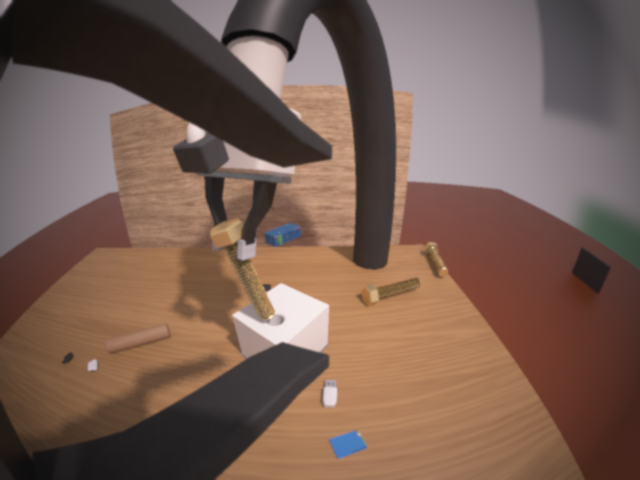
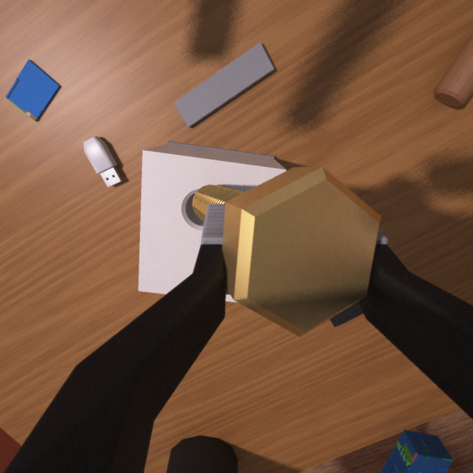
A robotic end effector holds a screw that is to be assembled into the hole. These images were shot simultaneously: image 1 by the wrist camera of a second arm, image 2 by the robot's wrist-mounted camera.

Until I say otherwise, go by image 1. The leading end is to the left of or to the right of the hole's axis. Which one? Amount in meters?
0.0078 m left
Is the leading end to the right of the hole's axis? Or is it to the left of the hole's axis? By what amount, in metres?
0.0078 m left
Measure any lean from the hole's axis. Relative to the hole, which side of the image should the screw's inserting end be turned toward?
Left
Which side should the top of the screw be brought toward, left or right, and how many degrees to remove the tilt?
Right, 17°
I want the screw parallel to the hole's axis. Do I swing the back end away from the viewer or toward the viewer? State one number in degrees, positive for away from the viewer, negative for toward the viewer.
-5
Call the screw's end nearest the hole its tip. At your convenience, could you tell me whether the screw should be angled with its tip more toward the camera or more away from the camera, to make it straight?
Away
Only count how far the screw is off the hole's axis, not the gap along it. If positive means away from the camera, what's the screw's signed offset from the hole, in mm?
-1.2 mm
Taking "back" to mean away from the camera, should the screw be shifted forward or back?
back
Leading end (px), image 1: x=267, y=314
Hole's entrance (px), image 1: x=275, y=318
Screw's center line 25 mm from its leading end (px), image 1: x=258, y=296
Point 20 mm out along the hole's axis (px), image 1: x=273, y=305
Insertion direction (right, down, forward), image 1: [-0.01, 0.91, 0.42]
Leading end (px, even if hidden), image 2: x=210, y=203
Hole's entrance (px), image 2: x=203, y=210
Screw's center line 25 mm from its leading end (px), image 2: x=221, y=208
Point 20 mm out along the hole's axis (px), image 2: x=198, y=220
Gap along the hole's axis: 0.0084 m
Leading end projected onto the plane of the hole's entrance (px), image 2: x=211, y=199
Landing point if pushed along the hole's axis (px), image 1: x=268, y=320
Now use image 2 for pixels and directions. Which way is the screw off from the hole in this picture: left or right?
right
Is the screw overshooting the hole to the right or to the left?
right
